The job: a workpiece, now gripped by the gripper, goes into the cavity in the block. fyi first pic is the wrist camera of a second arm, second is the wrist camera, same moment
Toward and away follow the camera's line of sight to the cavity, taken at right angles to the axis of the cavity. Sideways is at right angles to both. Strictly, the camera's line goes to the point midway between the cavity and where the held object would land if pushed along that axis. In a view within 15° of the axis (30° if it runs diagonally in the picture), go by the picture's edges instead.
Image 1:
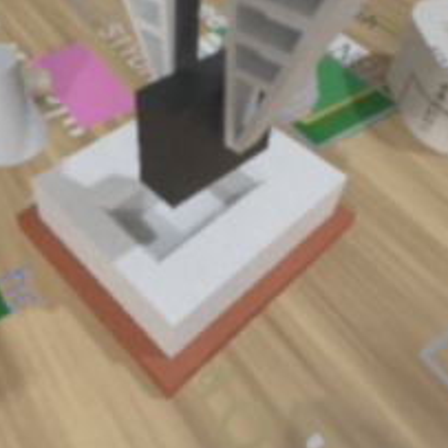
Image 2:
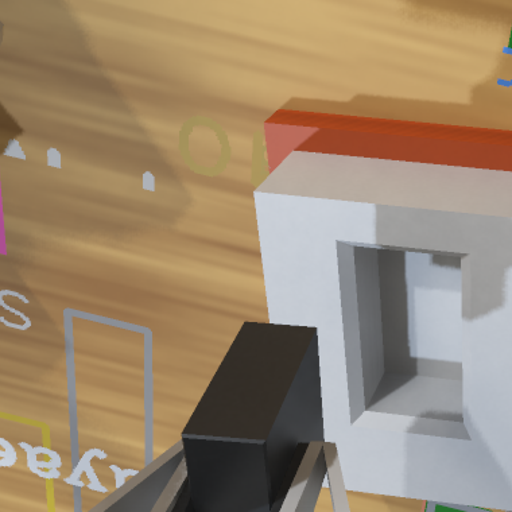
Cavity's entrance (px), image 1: (185, 191)
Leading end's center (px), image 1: (206, 165)
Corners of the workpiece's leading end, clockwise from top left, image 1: (139, 182), (233, 127), (268, 149), (173, 210)
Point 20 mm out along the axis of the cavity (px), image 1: (191, 127)
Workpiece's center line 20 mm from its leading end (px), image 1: (210, 75)
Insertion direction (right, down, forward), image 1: [-0.03, 0.71, 0.71]
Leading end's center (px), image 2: (287, 396)
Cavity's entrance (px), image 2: (407, 345)
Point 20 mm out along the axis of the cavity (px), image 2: (364, 433)
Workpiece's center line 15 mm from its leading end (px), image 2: (249, 482)
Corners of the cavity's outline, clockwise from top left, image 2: (348, 252), (457, 263), (460, 430), (361, 418)
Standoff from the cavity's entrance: 21.0 mm
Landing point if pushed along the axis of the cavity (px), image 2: (343, 307)
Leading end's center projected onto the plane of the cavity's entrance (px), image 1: (197, 231)
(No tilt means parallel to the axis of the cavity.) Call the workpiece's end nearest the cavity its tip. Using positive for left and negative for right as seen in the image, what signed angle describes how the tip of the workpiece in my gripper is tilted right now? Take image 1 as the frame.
-3°
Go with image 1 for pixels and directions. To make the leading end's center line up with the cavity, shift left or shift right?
Left
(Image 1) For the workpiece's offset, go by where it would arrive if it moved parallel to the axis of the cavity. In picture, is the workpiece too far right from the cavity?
Yes
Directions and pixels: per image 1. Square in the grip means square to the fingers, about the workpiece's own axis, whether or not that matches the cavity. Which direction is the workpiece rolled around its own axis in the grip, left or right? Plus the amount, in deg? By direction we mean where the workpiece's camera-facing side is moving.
Left, 3 deg
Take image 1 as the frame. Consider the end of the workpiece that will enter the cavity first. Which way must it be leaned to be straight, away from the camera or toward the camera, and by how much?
Away from the camera, 5°
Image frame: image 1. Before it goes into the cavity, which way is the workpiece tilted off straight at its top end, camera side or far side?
Far side
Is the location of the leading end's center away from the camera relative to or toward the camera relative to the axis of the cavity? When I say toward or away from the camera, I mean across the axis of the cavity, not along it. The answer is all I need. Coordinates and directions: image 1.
Toward
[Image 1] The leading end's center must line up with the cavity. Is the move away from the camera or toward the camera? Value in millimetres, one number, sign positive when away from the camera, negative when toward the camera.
10.7
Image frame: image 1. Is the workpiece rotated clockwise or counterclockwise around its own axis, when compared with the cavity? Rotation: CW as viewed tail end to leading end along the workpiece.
Clockwise
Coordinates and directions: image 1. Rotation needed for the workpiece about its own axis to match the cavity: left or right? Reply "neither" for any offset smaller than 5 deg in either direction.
neither
